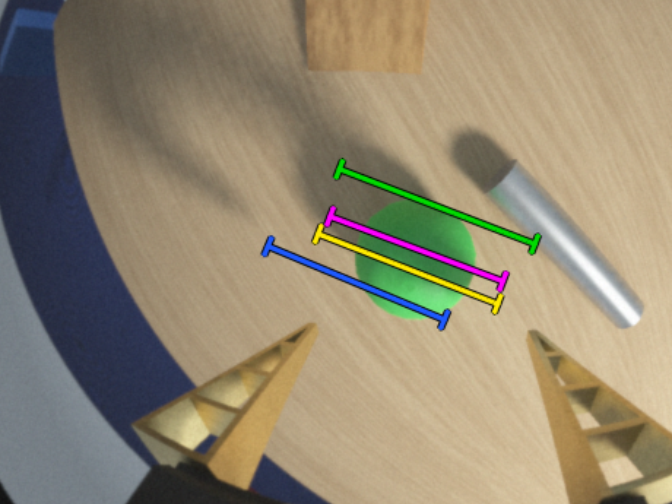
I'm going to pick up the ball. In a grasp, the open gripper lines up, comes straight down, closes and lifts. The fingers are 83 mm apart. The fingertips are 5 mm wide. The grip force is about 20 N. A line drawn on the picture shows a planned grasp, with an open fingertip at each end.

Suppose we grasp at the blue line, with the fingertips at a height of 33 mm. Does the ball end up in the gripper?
No
